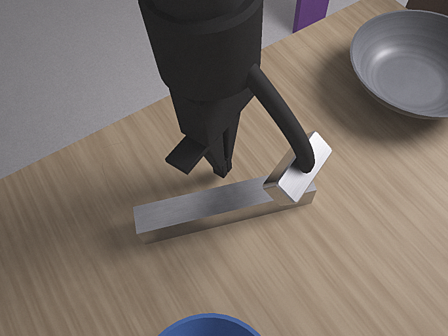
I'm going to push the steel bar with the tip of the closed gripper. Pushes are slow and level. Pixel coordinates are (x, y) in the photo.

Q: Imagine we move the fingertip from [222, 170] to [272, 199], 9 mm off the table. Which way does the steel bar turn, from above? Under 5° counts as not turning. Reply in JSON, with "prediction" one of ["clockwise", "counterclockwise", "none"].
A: {"prediction": "clockwise"}
